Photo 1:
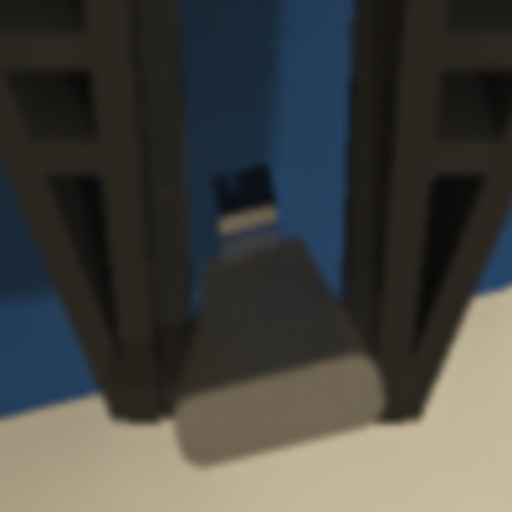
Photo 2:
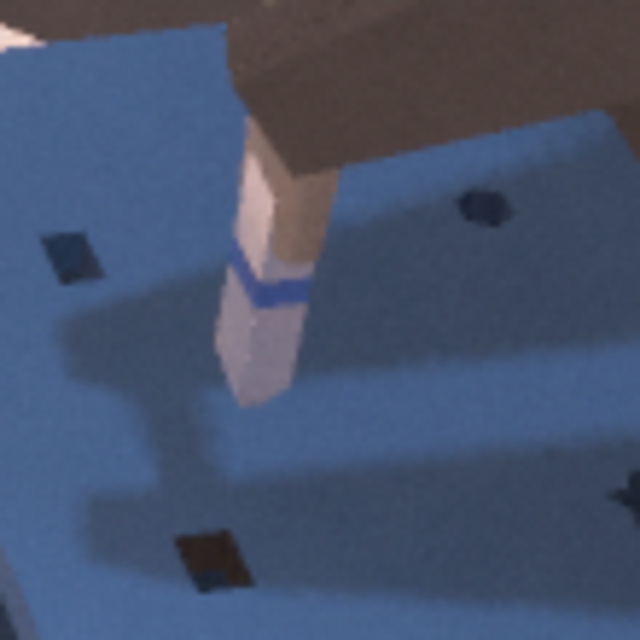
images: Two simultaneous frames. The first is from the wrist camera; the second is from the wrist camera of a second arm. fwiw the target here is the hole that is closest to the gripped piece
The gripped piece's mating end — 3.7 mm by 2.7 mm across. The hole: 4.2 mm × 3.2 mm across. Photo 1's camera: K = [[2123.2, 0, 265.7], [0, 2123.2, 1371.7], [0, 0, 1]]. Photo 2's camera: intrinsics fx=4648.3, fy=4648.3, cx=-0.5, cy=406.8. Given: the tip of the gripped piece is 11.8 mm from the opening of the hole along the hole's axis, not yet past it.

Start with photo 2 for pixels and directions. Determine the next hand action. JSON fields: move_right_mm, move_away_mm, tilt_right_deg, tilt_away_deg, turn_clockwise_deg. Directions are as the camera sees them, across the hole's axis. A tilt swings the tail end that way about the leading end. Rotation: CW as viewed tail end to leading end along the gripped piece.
{"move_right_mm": -0.1, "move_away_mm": 0.0, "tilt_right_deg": 0, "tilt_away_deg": 0, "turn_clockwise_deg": 0}

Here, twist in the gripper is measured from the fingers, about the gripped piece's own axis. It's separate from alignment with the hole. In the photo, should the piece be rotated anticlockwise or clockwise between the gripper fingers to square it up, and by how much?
It should be rotated 13° clockwise between the fingers.

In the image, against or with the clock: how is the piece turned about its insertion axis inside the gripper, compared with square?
against the clock
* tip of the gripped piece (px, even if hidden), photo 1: x=250, y=228
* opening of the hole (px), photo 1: x=245, y=195
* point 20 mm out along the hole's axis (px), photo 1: x=255, y=256
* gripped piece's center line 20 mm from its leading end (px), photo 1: x=261, y=298
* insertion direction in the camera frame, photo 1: [-0.04, -0.63, 0.78]
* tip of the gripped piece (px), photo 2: x=247, y=393
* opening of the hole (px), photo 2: x=213, y=561
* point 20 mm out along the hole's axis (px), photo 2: x=269, y=269
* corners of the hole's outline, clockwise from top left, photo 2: x=171, y=537, x=229, y=529, x=256, y=585, x=197, y=594
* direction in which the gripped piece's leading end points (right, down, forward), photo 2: [-0.10, 0.73, 0.67]
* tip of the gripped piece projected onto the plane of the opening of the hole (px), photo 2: x=215, y=561
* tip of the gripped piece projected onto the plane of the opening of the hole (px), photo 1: x=245, y=193
